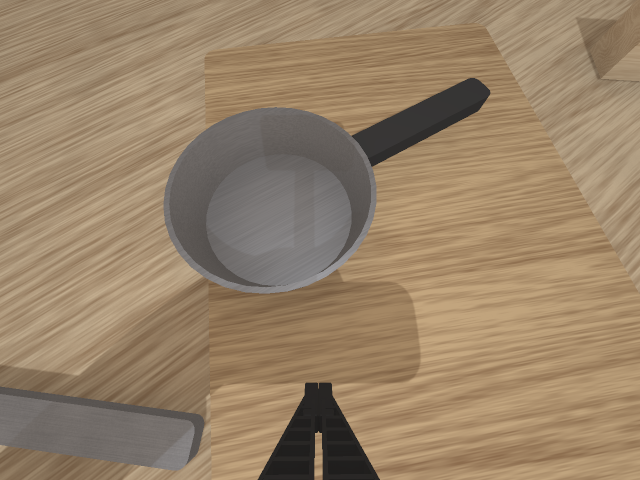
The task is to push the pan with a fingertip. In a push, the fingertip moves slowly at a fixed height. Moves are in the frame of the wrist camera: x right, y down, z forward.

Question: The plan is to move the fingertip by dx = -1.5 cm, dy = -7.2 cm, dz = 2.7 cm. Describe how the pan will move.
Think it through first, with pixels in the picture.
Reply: The push goes from (318, 390) to (296, 259).
In the picture, it goes mostly up.
The center of mass is at (289, 201).
The push's line passes through the center of mass.
Pushing up, through the center of mass, slides it with almost no turn.
Answer: It slides along with almost no turn.

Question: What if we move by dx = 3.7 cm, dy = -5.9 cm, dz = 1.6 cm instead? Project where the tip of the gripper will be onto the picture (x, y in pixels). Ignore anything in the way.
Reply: (377, 282)
